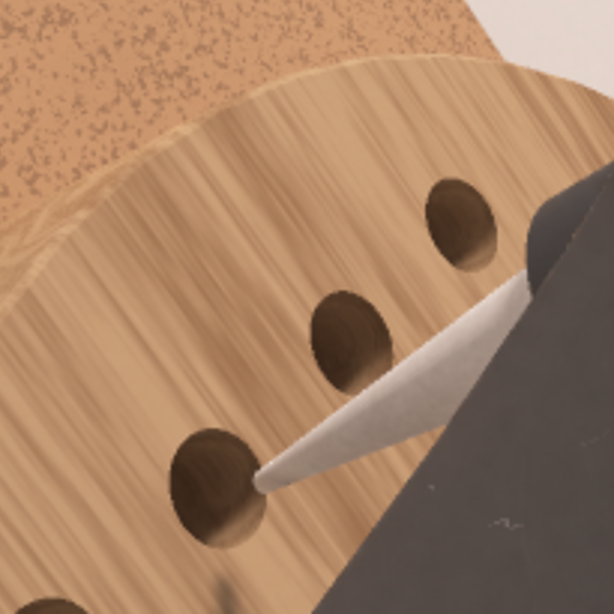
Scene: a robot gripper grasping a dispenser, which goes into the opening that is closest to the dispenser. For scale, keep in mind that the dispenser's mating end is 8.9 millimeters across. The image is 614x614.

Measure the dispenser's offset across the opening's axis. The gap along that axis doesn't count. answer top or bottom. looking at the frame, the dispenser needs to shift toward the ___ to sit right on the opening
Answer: top
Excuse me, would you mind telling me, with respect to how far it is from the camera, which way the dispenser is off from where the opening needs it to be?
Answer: Too near the camera
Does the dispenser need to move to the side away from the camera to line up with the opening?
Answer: Yes
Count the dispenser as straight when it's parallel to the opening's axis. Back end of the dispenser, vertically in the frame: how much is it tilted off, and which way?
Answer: 5.2°, up
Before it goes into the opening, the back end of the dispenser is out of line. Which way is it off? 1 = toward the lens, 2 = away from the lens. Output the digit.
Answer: 2
